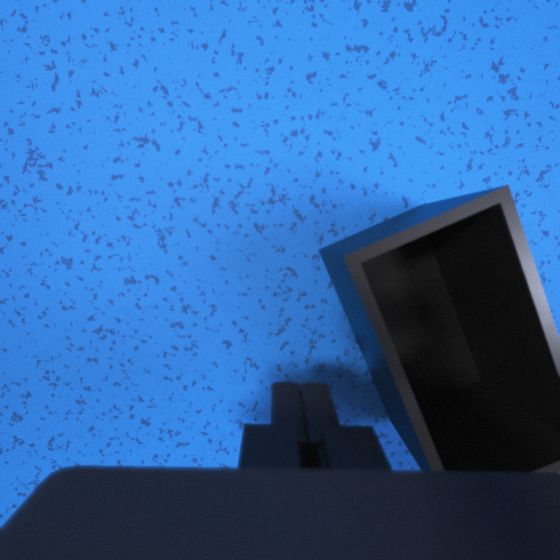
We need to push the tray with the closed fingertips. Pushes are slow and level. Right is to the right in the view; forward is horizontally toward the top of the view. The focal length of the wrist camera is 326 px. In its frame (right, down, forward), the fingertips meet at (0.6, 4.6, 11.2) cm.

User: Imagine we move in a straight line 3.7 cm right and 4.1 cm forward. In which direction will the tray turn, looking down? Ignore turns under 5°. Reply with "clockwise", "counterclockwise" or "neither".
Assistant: clockwise

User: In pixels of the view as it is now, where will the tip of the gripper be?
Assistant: (410, 297)
